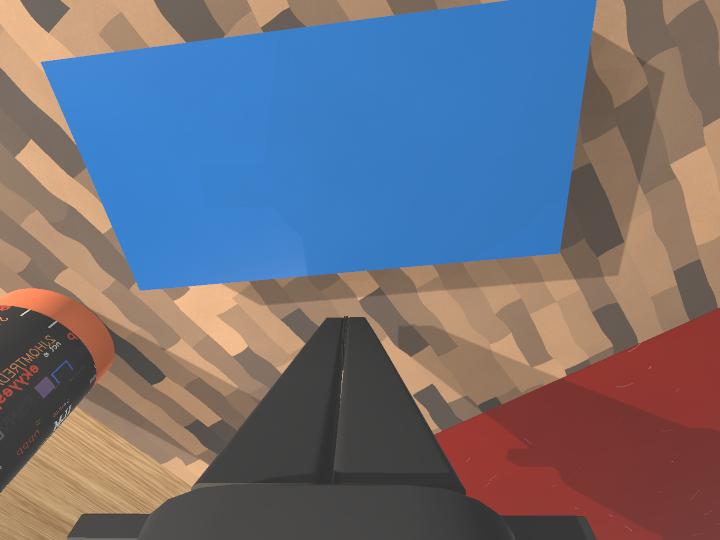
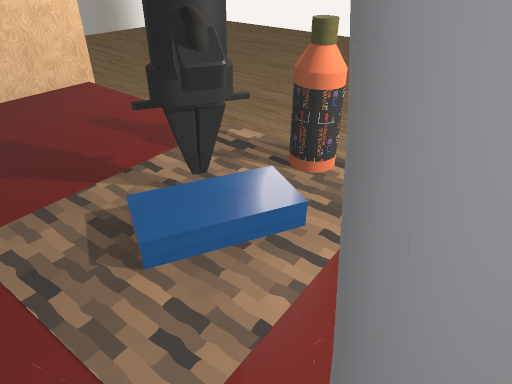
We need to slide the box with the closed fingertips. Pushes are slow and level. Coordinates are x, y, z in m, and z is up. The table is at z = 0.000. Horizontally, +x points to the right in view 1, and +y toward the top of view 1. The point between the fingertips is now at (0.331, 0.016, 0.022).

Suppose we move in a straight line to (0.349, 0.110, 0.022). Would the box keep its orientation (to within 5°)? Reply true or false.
false
